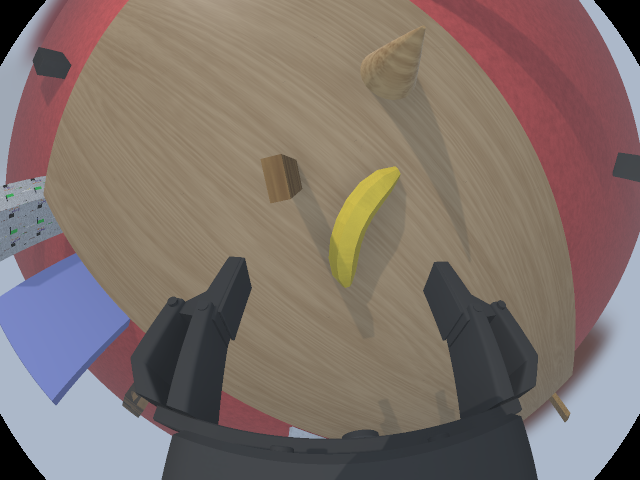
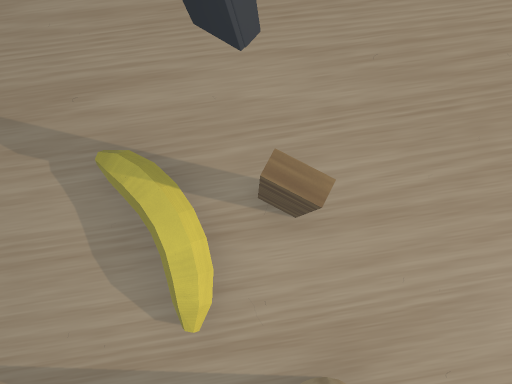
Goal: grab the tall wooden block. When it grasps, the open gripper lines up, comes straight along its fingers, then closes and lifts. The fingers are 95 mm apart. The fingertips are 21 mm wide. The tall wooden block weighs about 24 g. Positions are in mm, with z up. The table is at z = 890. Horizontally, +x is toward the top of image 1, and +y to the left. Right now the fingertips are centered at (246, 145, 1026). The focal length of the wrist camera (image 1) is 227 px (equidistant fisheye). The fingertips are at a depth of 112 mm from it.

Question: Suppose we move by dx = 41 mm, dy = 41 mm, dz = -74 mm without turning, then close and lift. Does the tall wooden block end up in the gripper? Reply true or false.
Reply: true

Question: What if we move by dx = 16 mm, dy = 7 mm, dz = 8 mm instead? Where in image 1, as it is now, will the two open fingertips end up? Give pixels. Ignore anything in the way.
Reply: (226, 249) and (428, 254)

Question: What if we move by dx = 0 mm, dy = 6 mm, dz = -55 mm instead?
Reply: (263, 240) and (391, 244)

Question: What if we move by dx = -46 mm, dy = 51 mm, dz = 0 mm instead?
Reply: (189, 330) and (331, 345)

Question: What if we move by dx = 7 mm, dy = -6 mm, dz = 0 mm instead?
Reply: (258, 261) and (439, 264)
